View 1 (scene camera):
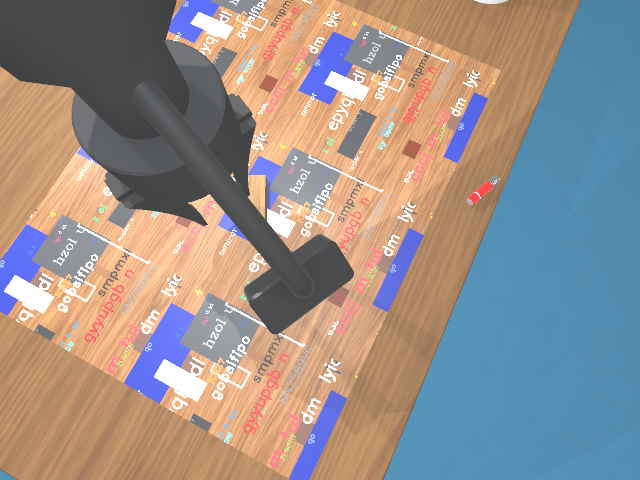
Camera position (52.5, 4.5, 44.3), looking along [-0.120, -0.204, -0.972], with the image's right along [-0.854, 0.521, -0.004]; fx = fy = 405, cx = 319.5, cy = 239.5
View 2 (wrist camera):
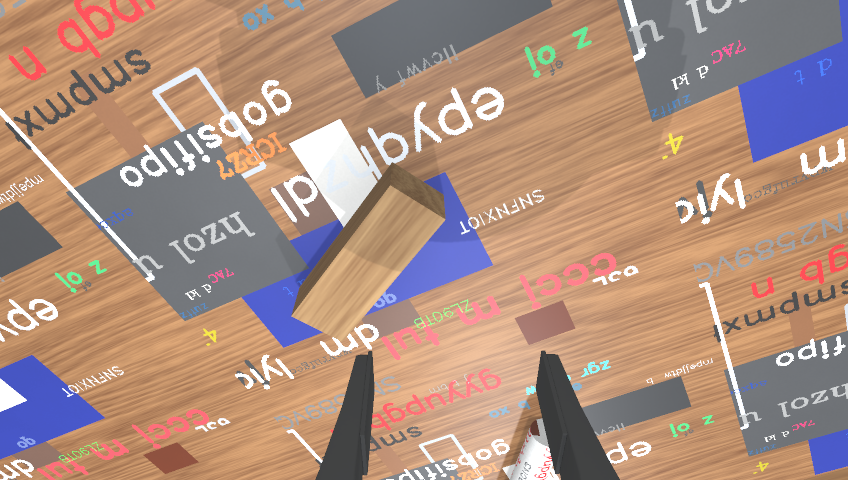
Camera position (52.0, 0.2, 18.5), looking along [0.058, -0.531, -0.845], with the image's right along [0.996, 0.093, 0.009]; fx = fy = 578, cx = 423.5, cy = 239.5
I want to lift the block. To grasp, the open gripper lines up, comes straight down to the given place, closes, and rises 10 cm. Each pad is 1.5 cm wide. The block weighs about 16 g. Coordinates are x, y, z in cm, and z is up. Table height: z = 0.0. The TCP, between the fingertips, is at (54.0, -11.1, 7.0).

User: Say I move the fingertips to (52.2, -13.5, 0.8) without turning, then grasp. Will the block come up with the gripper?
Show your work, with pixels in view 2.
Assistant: Open fingertips: (333, 293) and (450, 293)
Their height above the table: 0.8 cm
Way in: a finger hits the block at (331, 324).
Answer: No
